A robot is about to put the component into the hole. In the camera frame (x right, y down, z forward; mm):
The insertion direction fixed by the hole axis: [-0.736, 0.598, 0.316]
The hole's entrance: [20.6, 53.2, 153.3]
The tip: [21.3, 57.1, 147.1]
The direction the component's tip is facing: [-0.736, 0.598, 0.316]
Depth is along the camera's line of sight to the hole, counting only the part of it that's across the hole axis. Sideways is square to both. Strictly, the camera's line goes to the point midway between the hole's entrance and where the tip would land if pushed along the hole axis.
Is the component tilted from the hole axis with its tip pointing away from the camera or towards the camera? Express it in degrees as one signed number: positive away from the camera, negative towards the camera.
0.0

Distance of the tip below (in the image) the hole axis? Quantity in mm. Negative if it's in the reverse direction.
5.7

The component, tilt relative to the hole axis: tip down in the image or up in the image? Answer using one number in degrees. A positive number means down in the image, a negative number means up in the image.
0.0

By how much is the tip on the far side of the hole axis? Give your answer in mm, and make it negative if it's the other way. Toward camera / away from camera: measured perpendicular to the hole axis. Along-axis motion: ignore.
-4.6
